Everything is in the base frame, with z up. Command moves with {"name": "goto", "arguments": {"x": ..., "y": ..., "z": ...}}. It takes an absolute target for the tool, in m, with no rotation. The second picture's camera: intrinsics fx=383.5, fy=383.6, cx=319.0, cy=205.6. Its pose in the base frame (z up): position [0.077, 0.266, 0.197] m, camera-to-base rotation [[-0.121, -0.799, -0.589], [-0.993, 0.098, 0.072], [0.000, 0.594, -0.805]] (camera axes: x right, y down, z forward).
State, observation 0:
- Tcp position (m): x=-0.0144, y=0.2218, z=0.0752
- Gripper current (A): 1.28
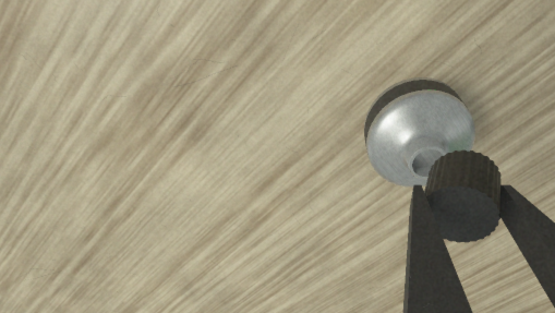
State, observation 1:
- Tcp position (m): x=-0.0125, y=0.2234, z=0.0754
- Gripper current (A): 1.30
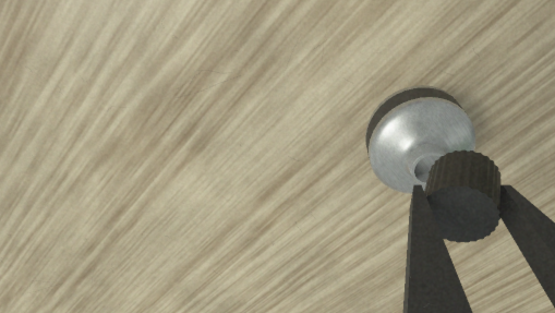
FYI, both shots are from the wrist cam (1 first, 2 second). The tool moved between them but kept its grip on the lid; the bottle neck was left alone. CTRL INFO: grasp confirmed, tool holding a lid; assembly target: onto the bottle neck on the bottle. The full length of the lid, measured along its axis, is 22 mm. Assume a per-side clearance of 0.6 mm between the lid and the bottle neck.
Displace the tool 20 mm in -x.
{"name": "goto", "arguments": {"x": -0.0325, "y": 0.2234, "z": 0.0754}}

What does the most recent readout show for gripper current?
1.30 A

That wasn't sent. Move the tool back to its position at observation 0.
{"name": "goto", "arguments": {"x": -0.0144, "y": 0.2218, "z": 0.0752}}

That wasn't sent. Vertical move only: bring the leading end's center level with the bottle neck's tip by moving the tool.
{"name": "goto", "arguments": {"x": -0.0125, "y": 0.2234, "z": 0.0336}}
